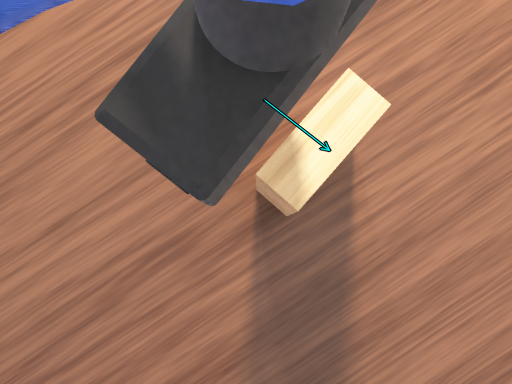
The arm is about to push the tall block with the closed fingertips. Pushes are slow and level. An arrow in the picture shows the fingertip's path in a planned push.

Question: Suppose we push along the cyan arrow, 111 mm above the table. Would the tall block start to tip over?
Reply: Yes
